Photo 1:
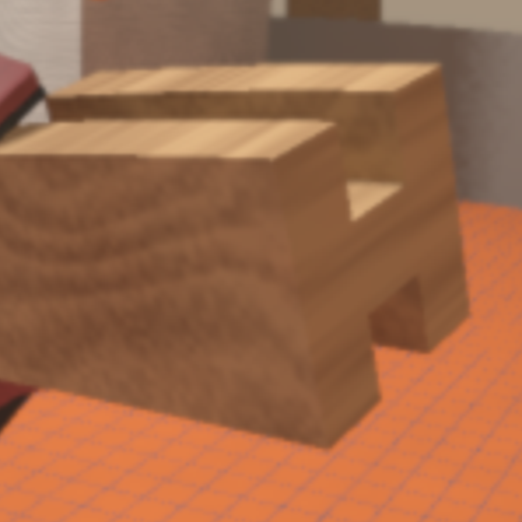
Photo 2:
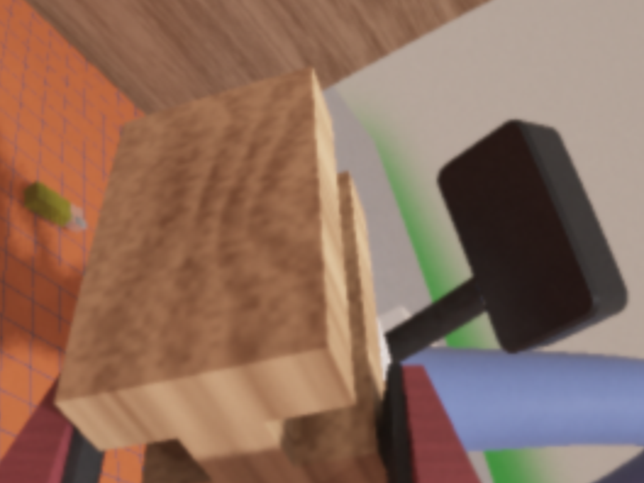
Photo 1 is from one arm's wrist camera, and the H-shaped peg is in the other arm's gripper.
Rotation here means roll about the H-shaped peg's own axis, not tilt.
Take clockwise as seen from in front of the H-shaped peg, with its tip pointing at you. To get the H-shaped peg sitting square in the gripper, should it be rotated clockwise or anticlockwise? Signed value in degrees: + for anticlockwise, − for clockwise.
17.7

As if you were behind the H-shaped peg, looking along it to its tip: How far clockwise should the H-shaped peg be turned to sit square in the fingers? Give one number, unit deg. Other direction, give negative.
17.7

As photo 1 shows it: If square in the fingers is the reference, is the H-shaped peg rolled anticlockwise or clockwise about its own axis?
clockwise

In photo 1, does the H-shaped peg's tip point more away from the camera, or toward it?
toward

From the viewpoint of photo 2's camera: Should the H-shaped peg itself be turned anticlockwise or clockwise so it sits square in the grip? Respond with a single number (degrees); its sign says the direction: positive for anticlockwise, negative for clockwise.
-17.7
